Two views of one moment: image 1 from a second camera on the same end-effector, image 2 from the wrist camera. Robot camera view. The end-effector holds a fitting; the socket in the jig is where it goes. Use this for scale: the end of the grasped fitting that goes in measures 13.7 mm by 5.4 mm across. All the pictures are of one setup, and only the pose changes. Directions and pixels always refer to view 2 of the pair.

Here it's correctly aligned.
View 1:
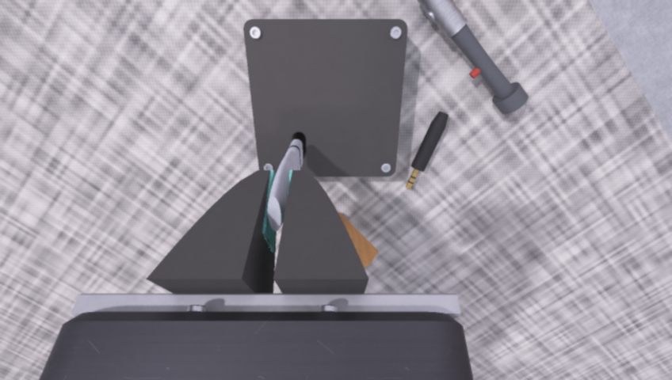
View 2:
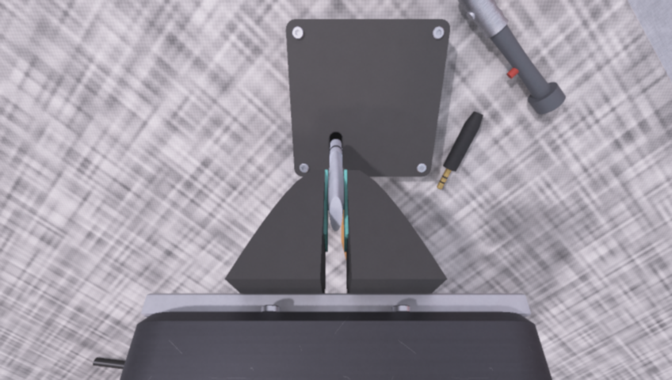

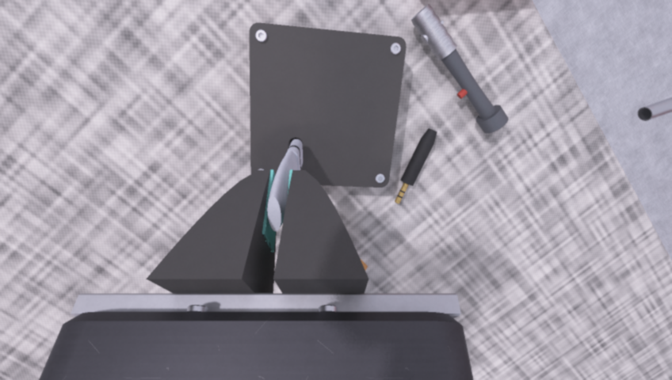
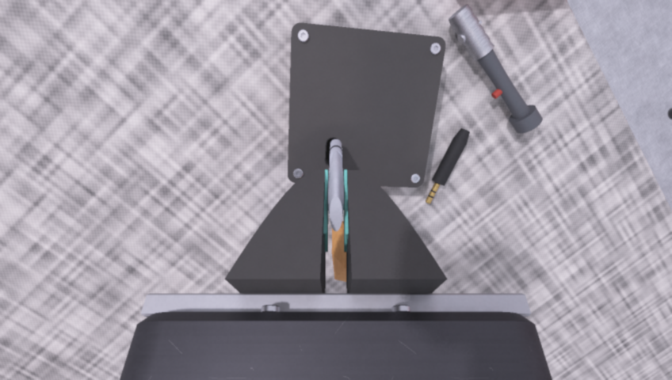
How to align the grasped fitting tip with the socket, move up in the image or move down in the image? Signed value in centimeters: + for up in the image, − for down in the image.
-0.1
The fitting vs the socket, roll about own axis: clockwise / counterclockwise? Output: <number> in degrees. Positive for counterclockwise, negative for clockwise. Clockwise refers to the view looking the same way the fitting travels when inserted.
5
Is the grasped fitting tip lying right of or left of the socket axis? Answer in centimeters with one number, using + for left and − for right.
-0.1
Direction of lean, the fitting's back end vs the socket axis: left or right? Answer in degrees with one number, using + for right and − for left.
-6
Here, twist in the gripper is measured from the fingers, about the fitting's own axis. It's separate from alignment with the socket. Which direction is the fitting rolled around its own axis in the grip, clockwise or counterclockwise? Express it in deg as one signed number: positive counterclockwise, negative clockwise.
0
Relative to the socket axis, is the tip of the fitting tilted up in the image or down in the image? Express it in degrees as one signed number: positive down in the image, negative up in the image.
-7
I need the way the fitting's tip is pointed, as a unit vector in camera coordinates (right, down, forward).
[0.00, -0.42, 0.91]

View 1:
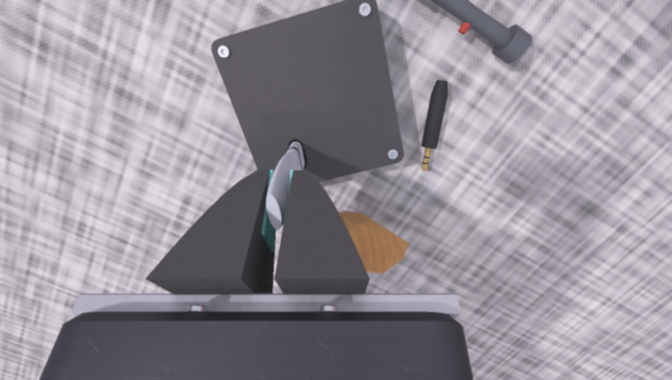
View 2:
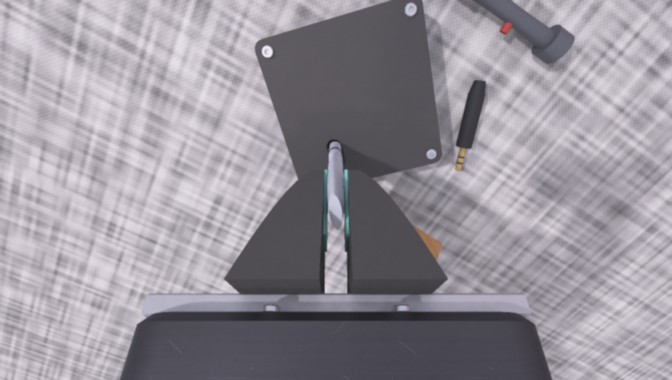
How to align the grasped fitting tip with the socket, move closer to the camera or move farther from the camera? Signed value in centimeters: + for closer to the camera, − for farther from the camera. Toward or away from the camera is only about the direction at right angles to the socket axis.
0.0
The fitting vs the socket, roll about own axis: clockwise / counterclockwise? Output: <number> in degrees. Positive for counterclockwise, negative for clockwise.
-7
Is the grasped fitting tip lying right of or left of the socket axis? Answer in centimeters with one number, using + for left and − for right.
0.0
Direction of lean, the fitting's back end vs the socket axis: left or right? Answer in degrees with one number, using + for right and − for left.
0
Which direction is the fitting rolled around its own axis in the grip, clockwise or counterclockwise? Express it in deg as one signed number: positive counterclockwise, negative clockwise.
8
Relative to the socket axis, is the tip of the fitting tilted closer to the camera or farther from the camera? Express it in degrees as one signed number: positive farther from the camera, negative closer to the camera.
1
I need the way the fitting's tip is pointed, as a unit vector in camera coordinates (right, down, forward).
[0.00, -0.39, 0.92]

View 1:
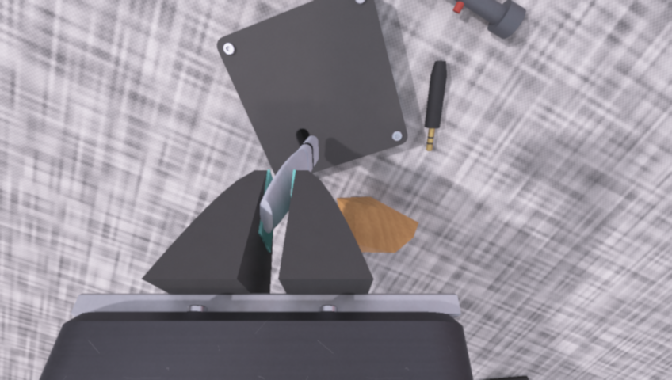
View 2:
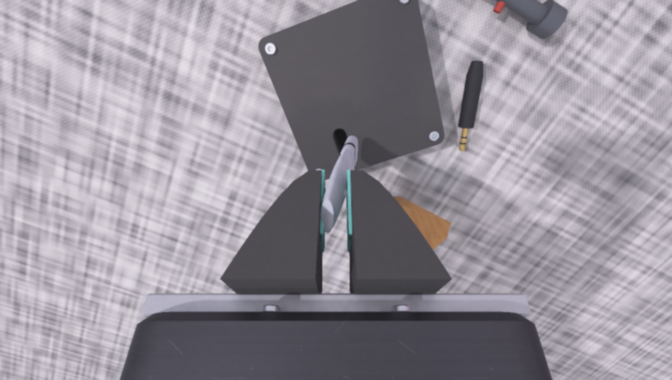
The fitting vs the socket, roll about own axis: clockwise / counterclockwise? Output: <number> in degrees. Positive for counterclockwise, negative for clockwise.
-19
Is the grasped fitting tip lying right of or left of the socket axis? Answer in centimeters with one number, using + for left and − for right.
-0.5
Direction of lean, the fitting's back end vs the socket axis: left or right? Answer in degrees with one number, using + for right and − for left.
-10
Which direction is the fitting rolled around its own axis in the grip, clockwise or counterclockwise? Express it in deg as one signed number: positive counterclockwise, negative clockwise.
0
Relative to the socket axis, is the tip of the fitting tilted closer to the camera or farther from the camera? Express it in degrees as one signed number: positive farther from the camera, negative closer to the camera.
-2
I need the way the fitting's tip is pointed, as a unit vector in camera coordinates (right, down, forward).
[0.17, -0.46, 0.87]

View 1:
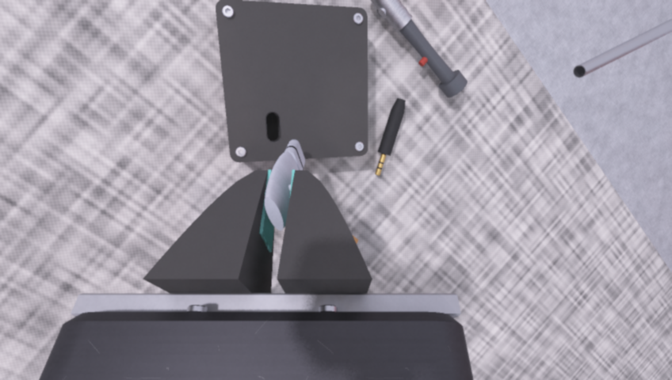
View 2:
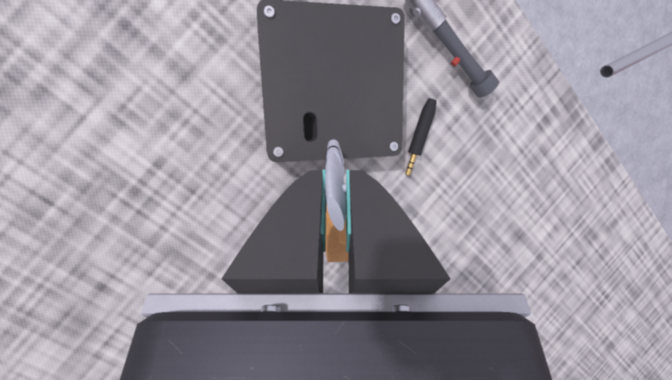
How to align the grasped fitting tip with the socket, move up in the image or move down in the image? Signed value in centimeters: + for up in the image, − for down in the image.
1.2
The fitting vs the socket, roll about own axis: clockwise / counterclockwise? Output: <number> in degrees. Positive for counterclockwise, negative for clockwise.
17
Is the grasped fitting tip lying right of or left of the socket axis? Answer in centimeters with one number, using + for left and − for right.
-1.0
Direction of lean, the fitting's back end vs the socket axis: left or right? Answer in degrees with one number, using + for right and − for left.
-13
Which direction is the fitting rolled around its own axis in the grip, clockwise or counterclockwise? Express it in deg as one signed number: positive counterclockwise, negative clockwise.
17
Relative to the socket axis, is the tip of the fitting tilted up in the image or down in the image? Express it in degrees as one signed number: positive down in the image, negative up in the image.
-13
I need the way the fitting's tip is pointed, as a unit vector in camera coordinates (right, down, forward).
[0.00, -0.42, 0.91]
